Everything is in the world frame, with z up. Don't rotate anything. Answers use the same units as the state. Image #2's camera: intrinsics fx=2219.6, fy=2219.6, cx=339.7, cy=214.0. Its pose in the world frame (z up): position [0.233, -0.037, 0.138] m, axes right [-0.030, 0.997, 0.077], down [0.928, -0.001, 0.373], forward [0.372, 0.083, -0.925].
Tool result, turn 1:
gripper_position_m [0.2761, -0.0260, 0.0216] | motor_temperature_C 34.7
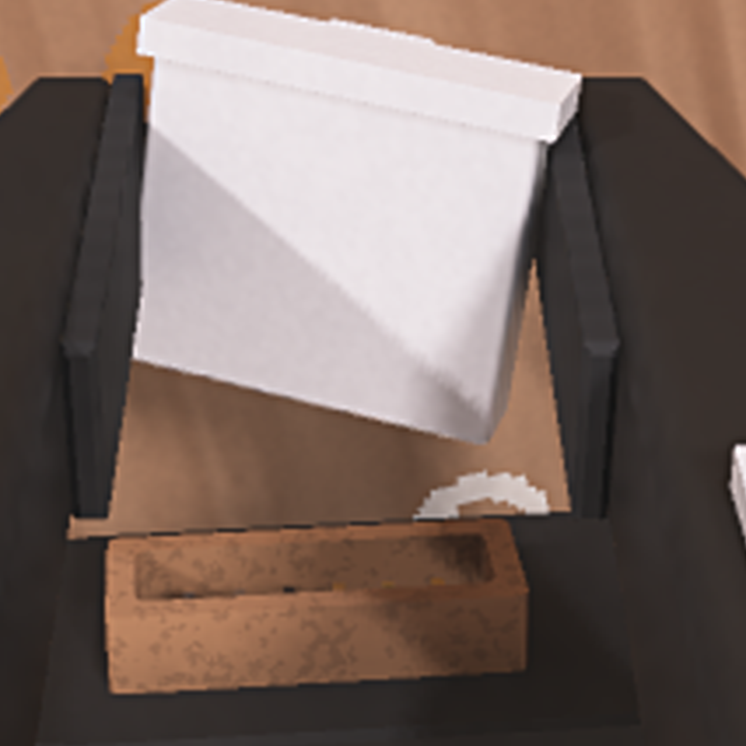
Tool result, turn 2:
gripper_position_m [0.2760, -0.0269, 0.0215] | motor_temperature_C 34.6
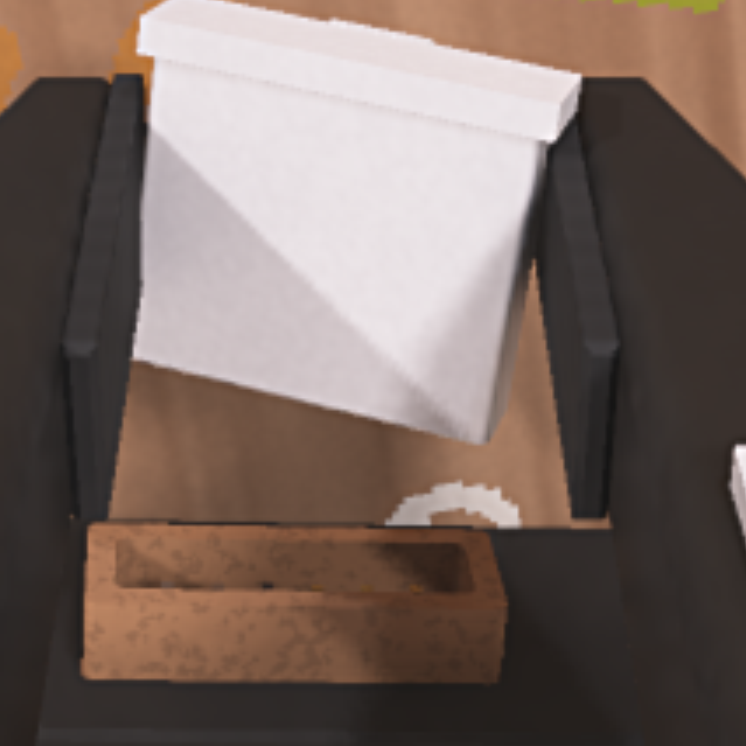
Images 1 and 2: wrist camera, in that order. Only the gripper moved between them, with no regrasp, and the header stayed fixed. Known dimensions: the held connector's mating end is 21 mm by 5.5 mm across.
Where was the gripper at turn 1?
[0.2761, -0.0260, 0.0216]
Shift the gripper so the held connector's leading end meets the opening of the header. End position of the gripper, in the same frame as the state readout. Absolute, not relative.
[0.2905, -0.0274, 0.0166]
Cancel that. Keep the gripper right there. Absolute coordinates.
[0.2760, -0.0269, 0.0215]
